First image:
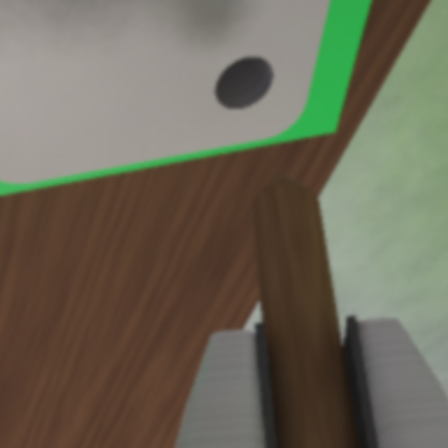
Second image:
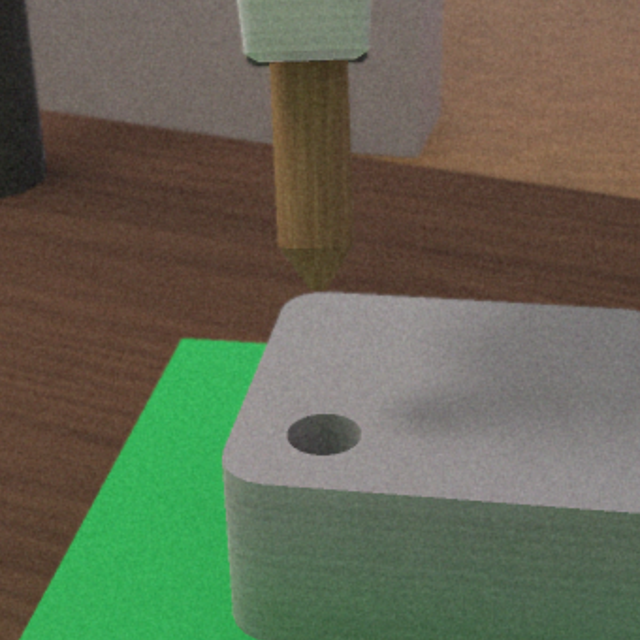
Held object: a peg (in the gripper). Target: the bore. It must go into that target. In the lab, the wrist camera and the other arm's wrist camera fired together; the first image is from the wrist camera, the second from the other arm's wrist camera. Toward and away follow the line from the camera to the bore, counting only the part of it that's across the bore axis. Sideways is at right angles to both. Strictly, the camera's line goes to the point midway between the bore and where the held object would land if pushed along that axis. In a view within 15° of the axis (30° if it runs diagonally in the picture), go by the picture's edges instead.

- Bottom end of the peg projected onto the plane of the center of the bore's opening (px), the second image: (321, 422)
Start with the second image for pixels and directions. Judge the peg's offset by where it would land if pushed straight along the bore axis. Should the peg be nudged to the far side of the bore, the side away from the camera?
No
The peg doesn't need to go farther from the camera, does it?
No, it doesn't.
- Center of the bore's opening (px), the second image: (324, 434)
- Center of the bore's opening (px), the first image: (244, 83)
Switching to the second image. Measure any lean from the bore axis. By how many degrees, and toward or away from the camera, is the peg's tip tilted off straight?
19 degrees, toward the camera.
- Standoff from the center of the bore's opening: 24 mm
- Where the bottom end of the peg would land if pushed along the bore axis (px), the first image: (227, 90)
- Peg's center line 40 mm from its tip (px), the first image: (308, 383)
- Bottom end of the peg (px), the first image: (281, 177)
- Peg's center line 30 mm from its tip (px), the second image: (309, 90)
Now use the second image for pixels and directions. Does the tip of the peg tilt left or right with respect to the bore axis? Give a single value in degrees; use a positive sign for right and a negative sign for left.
1
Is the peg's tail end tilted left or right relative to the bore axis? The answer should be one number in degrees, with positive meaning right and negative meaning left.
-1
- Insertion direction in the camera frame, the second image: [0.01, 0.88, 0.47]
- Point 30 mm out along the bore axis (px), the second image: (320, 264)
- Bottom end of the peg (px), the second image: (318, 289)
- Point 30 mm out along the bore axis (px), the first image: (315, 193)
